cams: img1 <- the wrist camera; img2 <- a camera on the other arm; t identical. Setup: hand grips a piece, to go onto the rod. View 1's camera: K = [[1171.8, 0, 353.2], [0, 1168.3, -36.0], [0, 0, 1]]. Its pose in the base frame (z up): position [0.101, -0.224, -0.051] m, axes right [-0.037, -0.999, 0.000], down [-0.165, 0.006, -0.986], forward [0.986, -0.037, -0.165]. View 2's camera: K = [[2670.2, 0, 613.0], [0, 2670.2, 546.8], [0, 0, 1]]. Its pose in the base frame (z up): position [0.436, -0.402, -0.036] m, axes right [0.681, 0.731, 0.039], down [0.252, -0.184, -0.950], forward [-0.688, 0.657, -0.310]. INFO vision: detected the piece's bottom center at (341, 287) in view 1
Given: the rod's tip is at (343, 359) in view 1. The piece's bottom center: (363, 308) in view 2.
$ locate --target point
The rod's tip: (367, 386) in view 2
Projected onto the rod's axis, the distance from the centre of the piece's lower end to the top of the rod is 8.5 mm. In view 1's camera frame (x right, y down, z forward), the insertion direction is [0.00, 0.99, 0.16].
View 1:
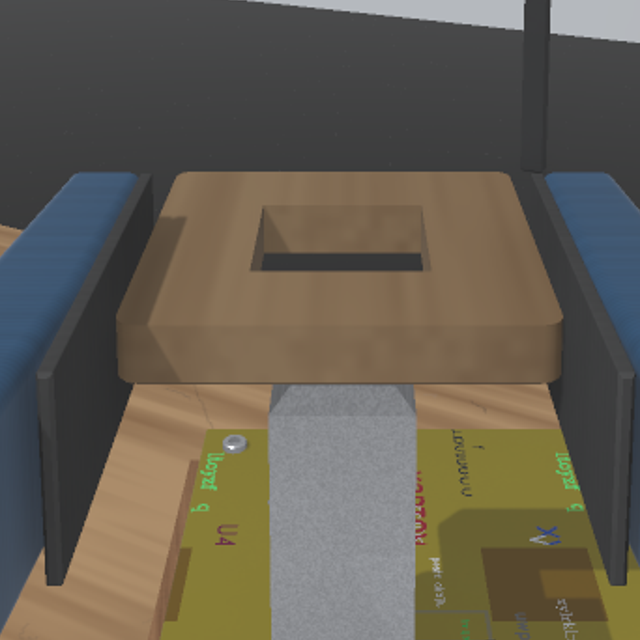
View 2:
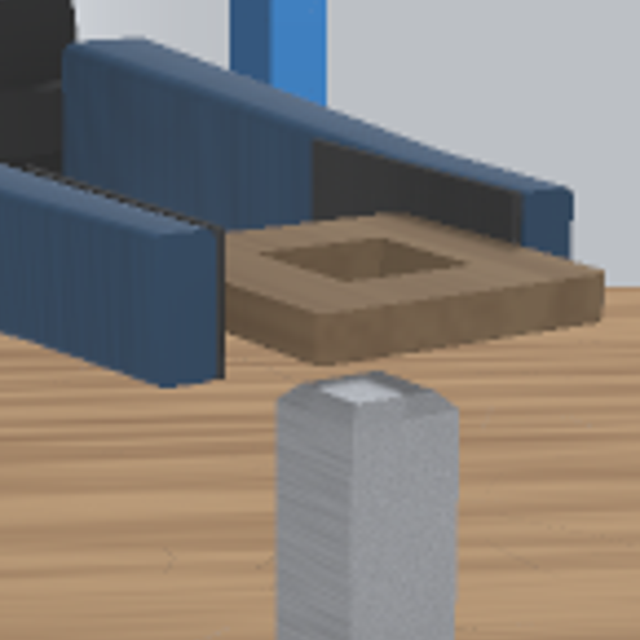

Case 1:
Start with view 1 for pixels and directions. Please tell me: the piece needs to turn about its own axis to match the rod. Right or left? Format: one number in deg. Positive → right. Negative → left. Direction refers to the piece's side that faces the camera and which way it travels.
0.0
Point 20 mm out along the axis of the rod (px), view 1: (342, 173)
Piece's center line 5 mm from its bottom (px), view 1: (341, 240)
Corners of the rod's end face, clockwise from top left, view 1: (295, 335), (391, 335), (395, 386), (289, 386)
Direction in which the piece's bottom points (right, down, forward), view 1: [0.00, 0.99, 0.16]
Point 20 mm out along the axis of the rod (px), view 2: (369, 205)
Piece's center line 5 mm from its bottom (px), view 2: (363, 263)
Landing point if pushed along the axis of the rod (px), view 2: (362, 384)
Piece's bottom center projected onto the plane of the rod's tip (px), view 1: (341, 365)
